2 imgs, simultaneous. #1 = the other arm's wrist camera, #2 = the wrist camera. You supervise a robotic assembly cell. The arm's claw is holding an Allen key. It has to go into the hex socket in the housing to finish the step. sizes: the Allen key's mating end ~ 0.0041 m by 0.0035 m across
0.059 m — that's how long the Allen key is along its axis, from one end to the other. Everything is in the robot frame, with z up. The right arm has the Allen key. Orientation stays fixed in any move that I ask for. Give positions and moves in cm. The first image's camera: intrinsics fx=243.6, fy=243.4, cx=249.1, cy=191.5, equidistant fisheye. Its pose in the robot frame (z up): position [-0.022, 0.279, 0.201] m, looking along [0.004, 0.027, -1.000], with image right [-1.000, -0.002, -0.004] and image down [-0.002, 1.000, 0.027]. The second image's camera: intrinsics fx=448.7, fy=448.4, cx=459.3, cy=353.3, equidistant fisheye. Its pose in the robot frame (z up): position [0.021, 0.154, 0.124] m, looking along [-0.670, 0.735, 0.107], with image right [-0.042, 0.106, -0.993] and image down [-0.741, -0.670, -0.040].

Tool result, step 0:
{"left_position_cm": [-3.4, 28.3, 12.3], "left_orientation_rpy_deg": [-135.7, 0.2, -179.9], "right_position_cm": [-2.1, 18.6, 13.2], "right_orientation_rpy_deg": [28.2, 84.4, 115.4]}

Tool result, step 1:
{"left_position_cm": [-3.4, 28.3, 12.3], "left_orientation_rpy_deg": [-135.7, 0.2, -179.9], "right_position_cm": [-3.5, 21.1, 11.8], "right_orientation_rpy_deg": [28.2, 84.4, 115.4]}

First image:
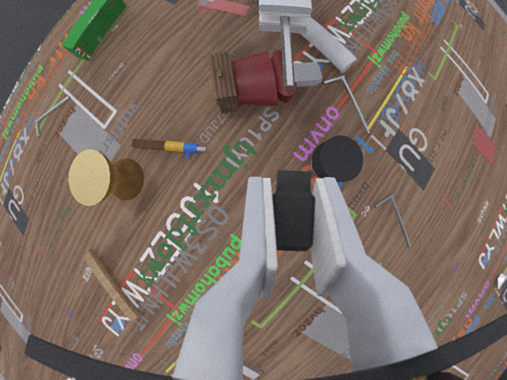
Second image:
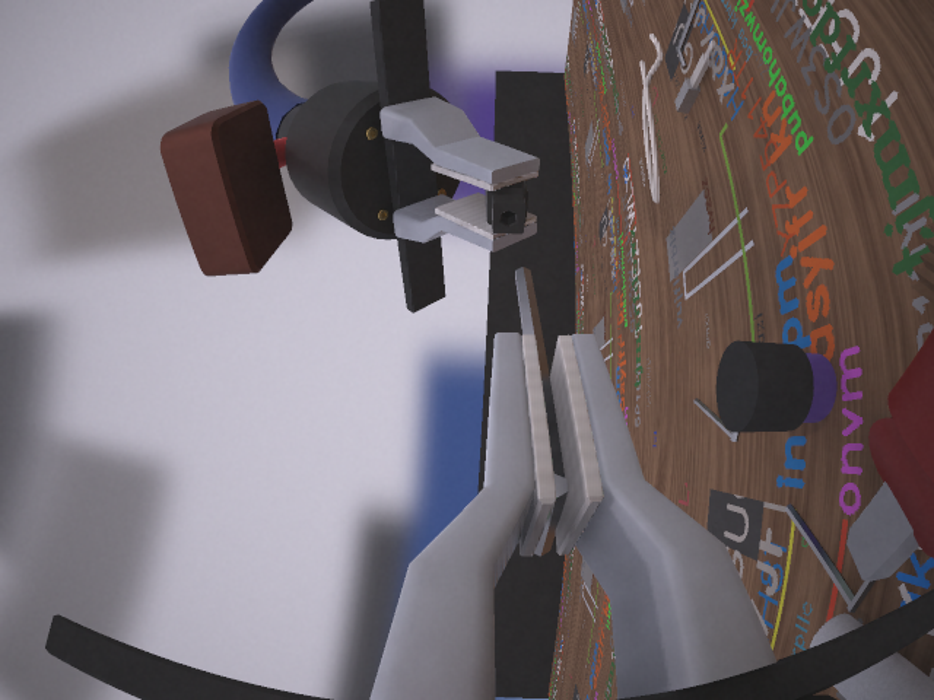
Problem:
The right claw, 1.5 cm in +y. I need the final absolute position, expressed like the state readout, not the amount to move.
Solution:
[-3.5, 22.6, 11.8]
